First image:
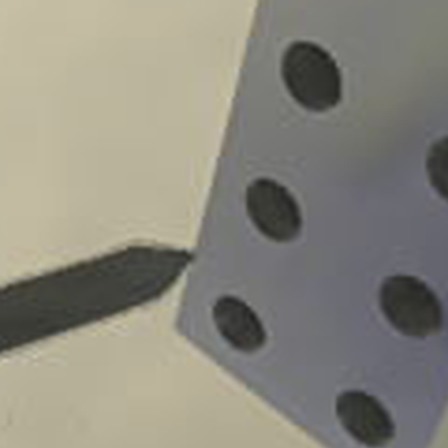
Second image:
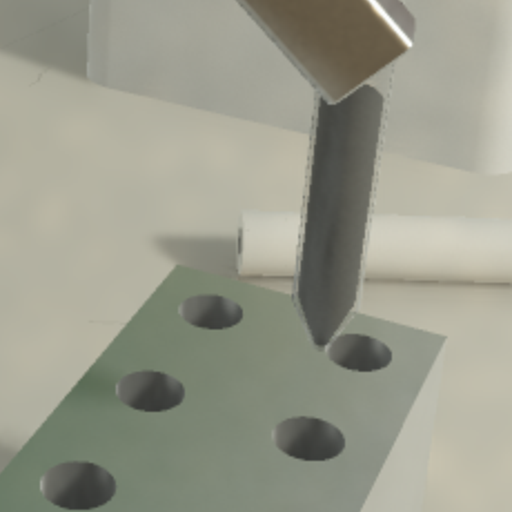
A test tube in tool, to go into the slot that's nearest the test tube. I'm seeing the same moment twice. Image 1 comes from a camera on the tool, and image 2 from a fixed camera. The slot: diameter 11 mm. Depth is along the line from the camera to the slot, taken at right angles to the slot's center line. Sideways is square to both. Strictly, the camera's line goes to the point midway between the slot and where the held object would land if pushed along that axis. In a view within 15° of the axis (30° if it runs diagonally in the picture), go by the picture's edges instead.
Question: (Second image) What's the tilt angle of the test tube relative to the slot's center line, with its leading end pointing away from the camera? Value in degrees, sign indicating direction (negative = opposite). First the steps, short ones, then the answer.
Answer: If it were straight, the test tube would be seen about 57° from end-on
It's seen about 48° from end-on
Its tail end leans 57 - 48 = 9° toward the camera, so its leading end points away from the camera
Answer: 9
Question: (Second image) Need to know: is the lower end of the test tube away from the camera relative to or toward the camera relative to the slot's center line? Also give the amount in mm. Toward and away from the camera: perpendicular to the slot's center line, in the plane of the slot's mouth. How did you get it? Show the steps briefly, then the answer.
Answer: The second image: leading end at x=320, y=345, slot at x=308, y=438
The first image: leading end at x=192, y=255, slot at x=272, y=210
Let g be the gap along the axis, d the offset away from the second image's camera, and s the offset to the right in the second image
s ≈ 0.2 mm
In the second image it looks 13.5 mm out along the axis: 0.81 g + 0.59 d = 13.5
In the first image it looks -0.1 mm across the axis (down is positive): 0.71 d - 0.7 s = -0.1
Solving: g = 16.6 mm, d = 0.1 mm
Answer: Away, 0.1 mm
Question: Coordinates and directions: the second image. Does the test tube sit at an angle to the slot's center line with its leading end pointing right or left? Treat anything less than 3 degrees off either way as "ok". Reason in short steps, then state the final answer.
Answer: Leading end at x=320, y=345
30 mm back along its center line: x=341, y=182
If it were straight, that would be at x=340, y=164
The difference has a component of 3.0 px right
At about 7.3 px/mm, that's 3.0 / 7.3 = 0.4 mm
Its tail end leans asin(0.4 / 30) = 1° that way, so its leading end points left
Answer: ok
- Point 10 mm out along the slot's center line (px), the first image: x=226, y=237
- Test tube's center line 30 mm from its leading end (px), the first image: x=24, y=312
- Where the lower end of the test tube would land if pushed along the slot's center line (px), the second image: x=309, y=438
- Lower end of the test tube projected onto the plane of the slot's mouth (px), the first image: x=272, y=210
